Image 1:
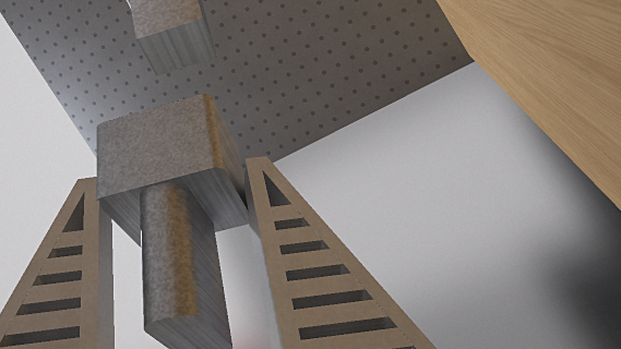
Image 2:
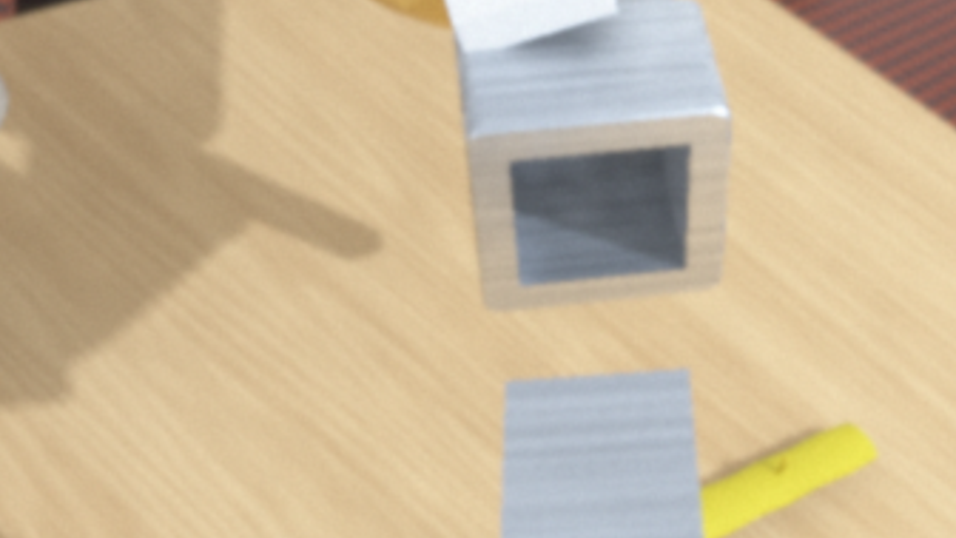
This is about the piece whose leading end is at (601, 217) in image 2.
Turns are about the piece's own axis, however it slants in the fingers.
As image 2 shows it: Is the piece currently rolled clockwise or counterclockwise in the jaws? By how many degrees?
Clockwise, 15°
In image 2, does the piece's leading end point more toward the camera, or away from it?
Toward
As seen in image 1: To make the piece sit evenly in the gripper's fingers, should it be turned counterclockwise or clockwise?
Clockwise
